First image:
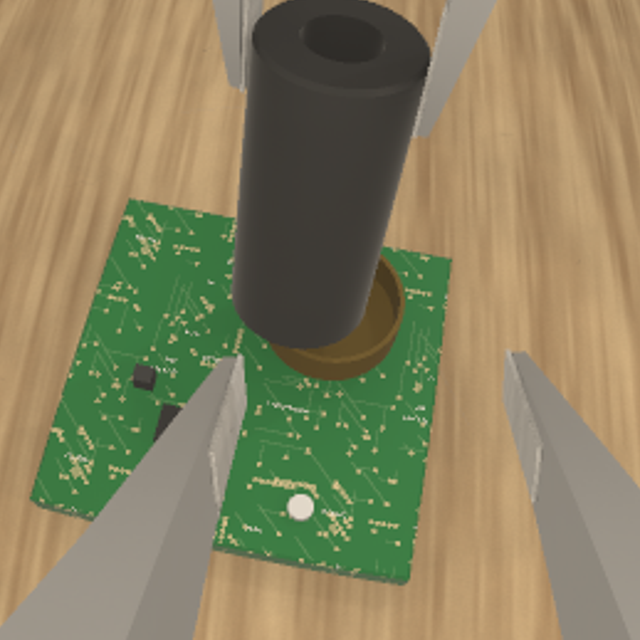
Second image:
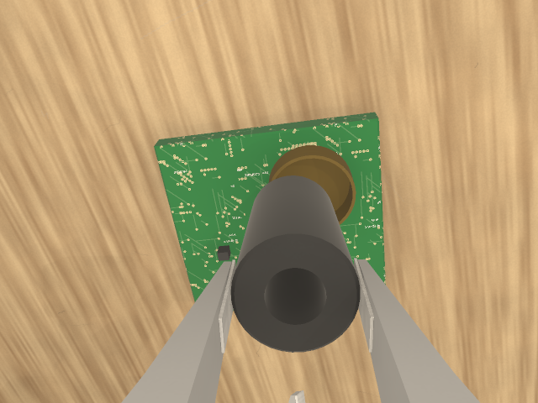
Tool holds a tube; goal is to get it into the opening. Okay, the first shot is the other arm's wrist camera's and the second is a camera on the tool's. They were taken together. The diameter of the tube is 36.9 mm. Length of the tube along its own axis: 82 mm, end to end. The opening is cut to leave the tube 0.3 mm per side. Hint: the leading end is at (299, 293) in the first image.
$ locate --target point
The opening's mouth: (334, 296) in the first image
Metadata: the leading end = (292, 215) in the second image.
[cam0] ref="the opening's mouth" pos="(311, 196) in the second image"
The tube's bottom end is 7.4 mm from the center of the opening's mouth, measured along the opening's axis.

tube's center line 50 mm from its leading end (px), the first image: (322, 155)
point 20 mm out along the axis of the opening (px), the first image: (340, 261)
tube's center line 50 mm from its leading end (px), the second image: (293, 255)
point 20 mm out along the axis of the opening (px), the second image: (313, 217)
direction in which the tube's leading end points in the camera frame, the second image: [0.04, -0.25, 0.97]
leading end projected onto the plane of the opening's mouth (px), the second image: (292, 208)
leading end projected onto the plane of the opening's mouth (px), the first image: (298, 305)
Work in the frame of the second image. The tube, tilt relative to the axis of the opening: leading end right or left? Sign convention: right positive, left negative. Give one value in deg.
-0.8
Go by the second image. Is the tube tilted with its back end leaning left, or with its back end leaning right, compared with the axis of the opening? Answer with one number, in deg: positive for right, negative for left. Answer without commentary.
+0.8
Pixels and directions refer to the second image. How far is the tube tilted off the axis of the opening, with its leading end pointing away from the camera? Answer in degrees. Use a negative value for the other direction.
+11.8
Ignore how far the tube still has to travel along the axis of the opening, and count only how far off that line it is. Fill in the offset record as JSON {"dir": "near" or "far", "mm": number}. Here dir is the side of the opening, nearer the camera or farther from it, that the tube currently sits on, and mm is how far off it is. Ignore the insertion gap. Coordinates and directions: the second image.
{"dir": "far", "mm": 5.4}
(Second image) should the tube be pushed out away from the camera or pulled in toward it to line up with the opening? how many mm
pulled in toward the camera, 5.4 mm
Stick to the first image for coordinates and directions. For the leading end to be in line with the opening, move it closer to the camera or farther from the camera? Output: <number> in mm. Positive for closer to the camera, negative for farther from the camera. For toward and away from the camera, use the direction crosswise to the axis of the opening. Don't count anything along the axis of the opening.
-4.2
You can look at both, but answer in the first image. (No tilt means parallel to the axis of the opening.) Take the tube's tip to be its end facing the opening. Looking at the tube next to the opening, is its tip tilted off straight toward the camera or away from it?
Its tip is tilted off toward the camera.
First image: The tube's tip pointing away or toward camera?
toward
